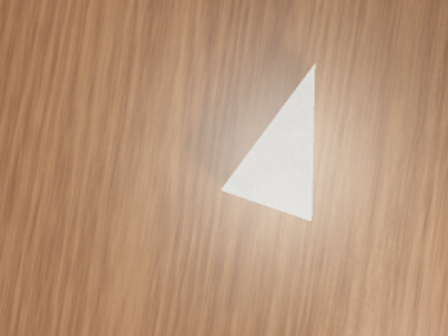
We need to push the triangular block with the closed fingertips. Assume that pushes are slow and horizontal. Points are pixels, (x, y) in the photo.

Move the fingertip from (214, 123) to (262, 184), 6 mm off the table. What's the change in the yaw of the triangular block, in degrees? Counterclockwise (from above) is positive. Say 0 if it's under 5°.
34

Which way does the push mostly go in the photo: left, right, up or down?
down
